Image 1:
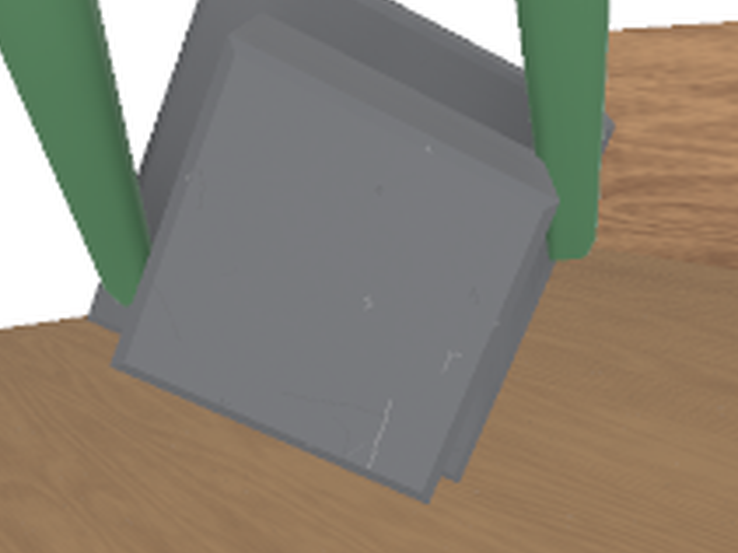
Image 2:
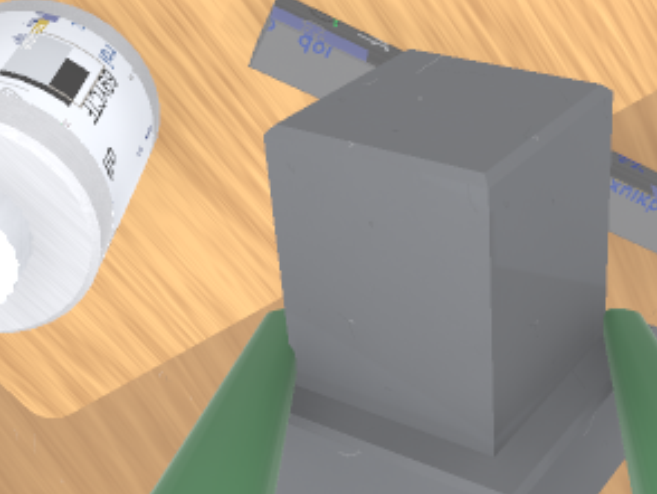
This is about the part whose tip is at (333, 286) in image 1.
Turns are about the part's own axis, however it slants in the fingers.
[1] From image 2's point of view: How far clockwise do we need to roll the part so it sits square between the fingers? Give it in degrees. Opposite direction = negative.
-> -32

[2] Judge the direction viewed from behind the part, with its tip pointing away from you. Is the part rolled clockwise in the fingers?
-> No
